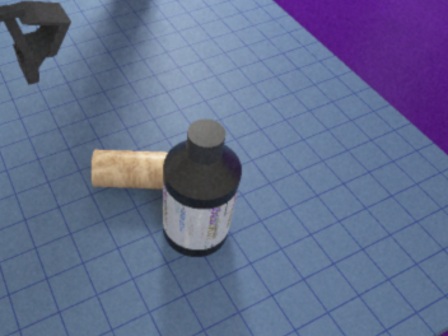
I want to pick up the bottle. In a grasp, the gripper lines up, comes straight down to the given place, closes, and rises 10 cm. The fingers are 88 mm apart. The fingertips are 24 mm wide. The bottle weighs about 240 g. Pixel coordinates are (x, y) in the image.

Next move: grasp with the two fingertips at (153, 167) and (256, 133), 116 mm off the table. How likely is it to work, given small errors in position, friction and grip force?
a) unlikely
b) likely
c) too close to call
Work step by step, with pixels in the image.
Way in: clear.
The fingers overlap it by 19 mm from their tips.
Width at the pads: 27 mm
Once gripped, the pads press on it head-on.
Weight: about 240 g
Center of mass: (199, 195), 2 mm horizontally from the middle of where it's gripped
The pads can hold that.
Answer: b
